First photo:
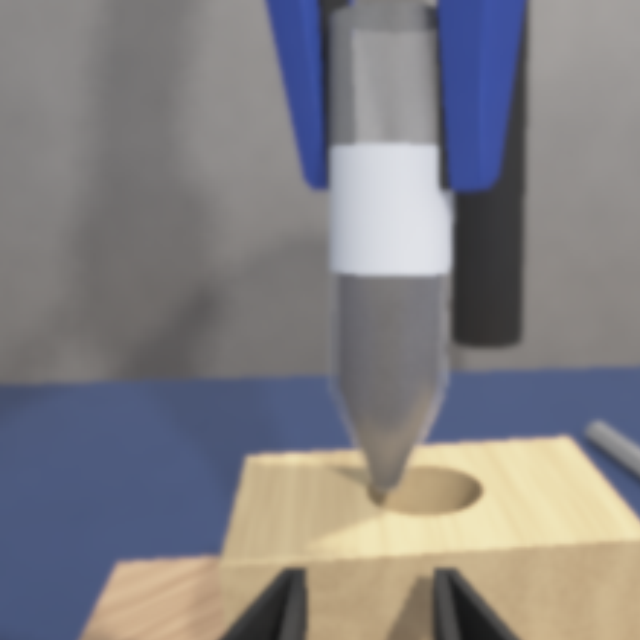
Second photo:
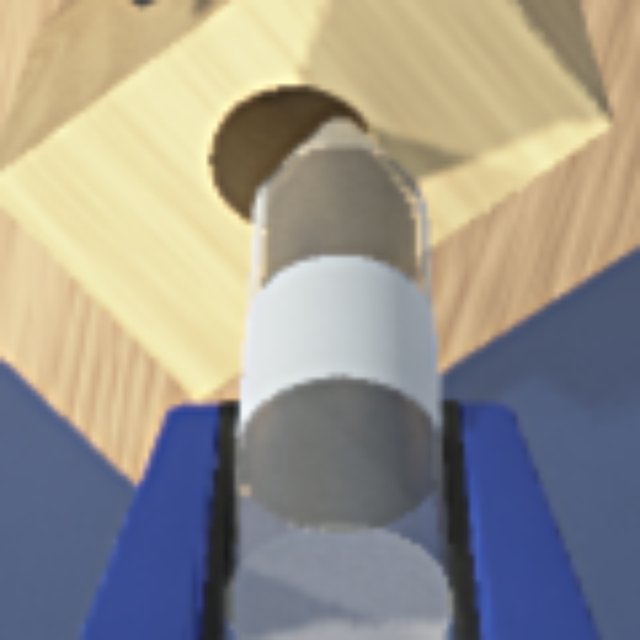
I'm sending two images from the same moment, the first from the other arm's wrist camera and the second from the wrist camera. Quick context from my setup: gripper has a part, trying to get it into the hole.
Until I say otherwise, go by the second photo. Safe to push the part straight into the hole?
No. Tilt the part's tail end 4.8° nearer to the camera, pivoting on its leading end. Move the part 5.4 mm to the left and 3.7 mm further from the camera. Then guide it straight in.
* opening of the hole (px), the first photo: (424, 489)
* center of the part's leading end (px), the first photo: (386, 488)
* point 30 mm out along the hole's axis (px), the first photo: (421, 316)
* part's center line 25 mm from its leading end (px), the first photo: (388, 343)
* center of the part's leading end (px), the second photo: (340, 136)
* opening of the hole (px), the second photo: (294, 161)
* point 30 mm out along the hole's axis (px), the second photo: (287, 299)
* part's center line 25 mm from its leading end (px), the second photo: (340, 262)
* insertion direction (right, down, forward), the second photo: [0.00, -0.48, 0.88]
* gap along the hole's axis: 0.3 mm
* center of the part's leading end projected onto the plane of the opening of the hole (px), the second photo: (340, 134)
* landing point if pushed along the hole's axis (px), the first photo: (386, 490)
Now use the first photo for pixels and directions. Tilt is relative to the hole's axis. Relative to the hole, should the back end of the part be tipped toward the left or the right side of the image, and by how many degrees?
Toward the left side, 2.7 degrees
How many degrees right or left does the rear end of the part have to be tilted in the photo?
2.7° left.
